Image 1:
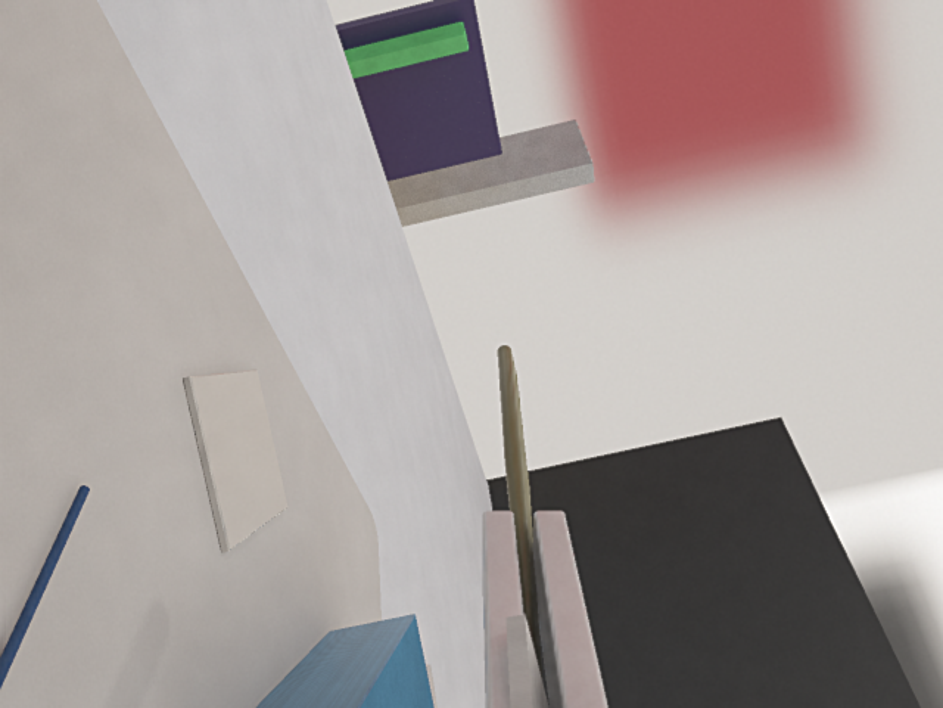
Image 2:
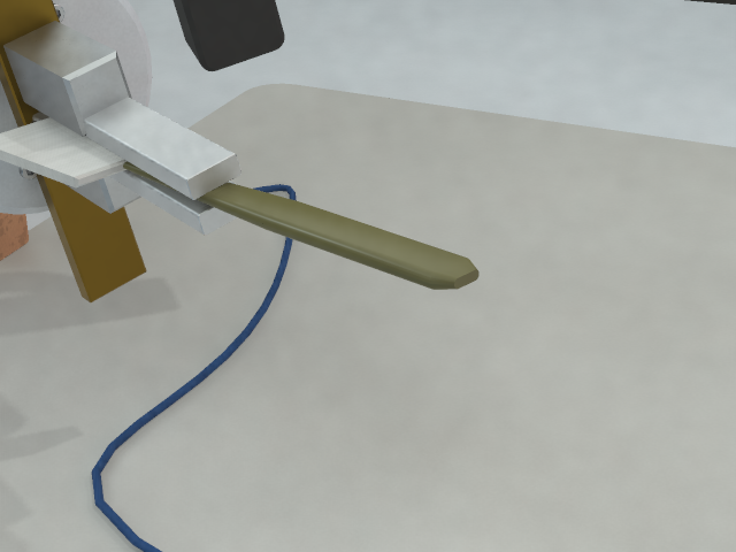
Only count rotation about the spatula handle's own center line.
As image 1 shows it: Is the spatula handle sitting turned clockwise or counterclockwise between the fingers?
Counterclockwise

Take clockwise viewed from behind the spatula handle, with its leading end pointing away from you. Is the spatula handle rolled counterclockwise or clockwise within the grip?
Counterclockwise

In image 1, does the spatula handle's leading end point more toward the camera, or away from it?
Away
